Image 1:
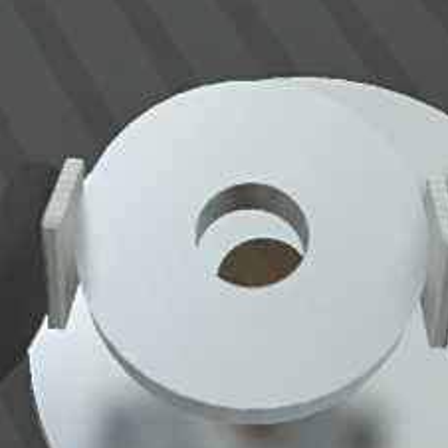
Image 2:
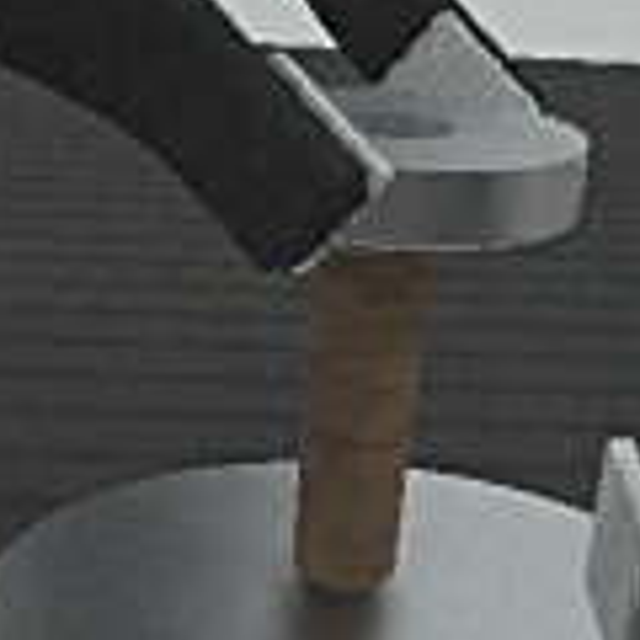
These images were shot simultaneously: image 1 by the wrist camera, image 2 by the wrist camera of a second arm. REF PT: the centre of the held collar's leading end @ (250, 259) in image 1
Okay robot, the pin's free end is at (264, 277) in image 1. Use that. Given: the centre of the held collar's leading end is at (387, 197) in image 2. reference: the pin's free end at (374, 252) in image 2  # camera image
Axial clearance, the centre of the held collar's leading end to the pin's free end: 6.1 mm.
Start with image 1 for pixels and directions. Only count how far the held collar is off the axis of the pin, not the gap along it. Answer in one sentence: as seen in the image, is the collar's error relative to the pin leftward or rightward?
Its error is leftward.
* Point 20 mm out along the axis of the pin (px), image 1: (269, 217)
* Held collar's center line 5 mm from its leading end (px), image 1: (251, 244)
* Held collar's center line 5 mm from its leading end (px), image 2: (392, 154)
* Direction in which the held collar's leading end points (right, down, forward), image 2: [-0.06, 0.91, 0.42]
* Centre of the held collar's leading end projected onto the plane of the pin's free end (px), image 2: (382, 248)
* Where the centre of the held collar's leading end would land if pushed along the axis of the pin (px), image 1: (249, 275)
